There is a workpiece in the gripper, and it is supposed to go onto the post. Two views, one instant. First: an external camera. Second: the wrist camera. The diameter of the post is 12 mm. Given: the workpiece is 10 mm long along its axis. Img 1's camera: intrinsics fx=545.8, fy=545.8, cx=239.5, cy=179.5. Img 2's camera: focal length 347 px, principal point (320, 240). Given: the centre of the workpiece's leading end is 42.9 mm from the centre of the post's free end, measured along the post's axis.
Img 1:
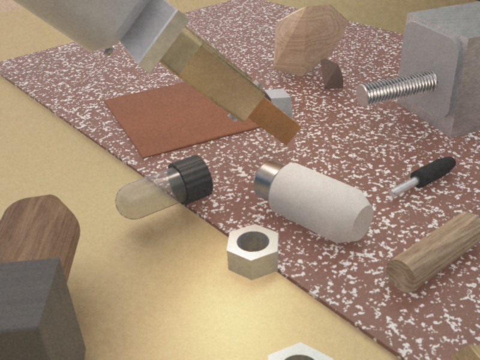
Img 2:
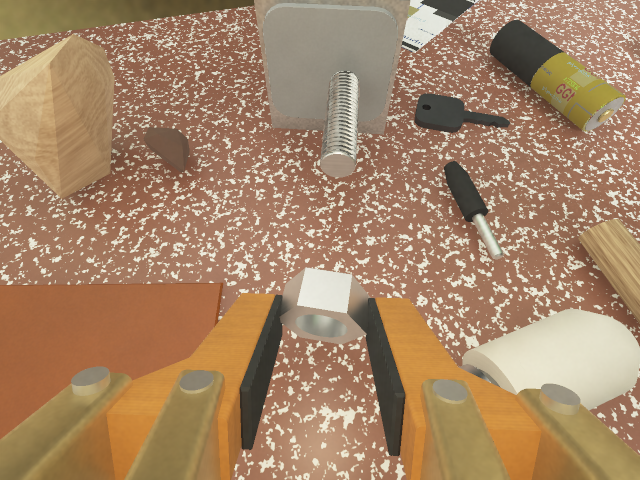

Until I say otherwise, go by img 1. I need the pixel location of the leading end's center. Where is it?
(285, 110)
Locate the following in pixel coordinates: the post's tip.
(361, 95)
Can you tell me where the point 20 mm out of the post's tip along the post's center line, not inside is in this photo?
(326, 102)
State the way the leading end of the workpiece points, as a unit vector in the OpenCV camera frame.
[0.96, -0.10, 0.25]
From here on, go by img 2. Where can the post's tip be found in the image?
(337, 166)
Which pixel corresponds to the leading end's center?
(327, 289)
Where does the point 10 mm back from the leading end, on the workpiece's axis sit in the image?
(321, 325)
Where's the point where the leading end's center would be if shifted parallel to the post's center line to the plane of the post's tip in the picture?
(337, 166)
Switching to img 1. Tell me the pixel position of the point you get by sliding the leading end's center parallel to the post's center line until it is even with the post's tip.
(361, 95)
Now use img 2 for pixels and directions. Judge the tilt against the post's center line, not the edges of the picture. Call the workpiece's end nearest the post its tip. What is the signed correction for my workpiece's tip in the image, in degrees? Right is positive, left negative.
-5°
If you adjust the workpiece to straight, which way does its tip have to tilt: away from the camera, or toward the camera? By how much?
Toward the camera, 5 degrees
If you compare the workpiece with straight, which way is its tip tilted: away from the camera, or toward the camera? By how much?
Away from the camera, 5 degrees
